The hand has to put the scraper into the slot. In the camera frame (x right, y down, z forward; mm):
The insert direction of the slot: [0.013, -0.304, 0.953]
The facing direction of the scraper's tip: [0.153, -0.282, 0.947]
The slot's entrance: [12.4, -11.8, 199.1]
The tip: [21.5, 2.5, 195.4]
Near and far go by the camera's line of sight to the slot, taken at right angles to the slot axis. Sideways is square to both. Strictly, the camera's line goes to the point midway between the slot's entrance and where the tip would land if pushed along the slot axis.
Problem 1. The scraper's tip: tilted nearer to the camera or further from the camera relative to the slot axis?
further
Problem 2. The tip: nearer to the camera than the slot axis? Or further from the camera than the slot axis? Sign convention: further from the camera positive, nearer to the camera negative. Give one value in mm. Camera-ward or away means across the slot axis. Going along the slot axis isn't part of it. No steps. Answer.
14.4
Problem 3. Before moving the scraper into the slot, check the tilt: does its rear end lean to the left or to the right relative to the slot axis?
left
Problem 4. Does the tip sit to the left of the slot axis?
no
